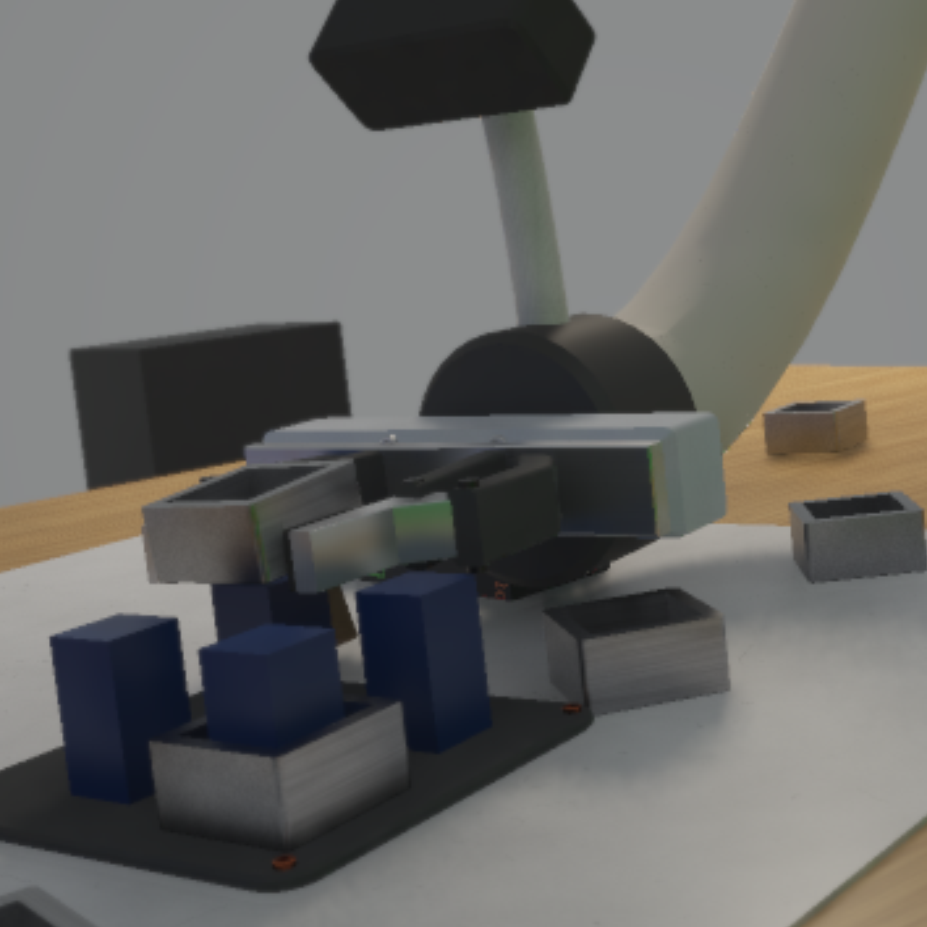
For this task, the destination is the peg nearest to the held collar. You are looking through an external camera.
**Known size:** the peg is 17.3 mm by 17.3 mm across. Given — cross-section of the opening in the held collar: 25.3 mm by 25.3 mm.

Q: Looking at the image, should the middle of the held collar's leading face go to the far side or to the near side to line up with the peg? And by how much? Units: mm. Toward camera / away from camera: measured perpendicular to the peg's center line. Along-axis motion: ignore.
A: Hard to tell from this view: probably between 2 mm to the near side and 11 mm to the far side. I'd look again from closer, or from another side.
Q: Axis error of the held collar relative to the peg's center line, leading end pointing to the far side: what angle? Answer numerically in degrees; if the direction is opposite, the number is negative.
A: 3
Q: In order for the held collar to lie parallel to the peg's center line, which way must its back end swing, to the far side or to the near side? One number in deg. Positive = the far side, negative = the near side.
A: 3
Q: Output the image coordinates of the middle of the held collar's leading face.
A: (264, 557)
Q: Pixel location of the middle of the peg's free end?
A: (267, 575)
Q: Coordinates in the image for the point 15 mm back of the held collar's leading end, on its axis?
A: (250, 490)
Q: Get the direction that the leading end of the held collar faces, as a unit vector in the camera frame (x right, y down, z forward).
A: [0.18, 0.97, 0.16]
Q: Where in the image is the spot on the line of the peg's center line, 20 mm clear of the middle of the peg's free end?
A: (256, 484)
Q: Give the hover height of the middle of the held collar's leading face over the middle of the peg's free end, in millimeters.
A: 4 mm
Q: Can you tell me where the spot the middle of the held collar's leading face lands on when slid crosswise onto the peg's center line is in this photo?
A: (265, 556)
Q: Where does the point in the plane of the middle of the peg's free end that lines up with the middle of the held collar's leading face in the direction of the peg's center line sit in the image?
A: (267, 576)
